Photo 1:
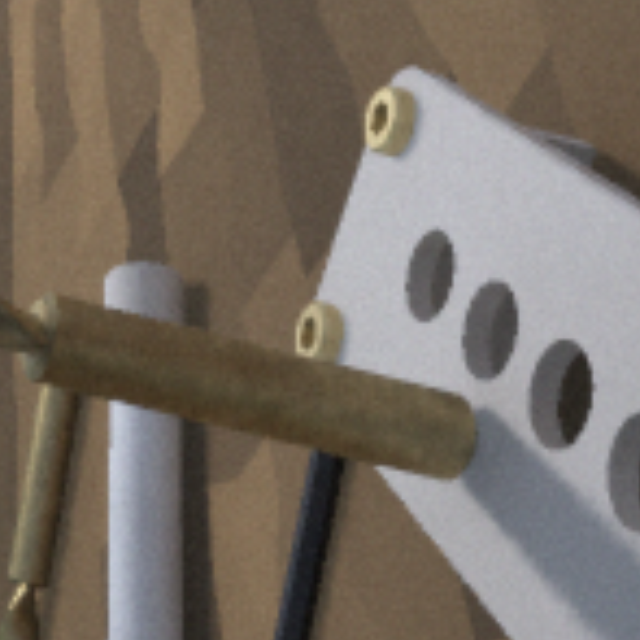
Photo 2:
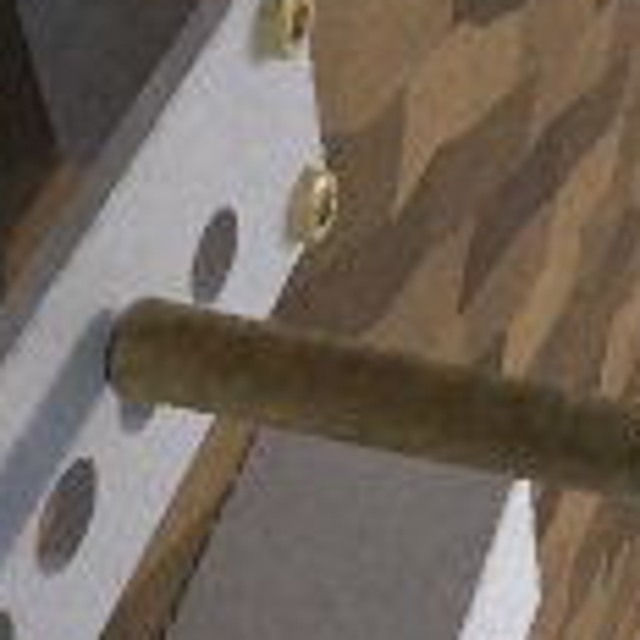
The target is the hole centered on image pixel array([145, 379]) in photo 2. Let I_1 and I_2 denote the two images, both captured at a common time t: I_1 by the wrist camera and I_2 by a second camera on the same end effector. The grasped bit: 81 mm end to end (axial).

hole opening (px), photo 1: (489, 330)
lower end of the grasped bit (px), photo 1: (458, 439)
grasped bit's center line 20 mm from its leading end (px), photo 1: (228, 382)
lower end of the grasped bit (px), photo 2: (124, 343)
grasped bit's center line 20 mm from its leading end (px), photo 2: (422, 407)
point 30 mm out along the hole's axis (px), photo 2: (562, 460)
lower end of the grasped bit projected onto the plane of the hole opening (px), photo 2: (106, 339)
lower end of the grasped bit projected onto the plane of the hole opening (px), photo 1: (471, 442)
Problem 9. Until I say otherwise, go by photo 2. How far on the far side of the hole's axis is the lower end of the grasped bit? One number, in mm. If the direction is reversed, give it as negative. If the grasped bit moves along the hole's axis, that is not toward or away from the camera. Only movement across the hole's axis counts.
-8.8
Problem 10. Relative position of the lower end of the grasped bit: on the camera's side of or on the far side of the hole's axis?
camera's side
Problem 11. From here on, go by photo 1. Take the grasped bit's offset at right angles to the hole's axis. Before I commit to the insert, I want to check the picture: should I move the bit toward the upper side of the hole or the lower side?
Move it toward the upper side in the picture.
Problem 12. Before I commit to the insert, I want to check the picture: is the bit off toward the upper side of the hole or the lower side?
It's off toward the lower side in the picture.
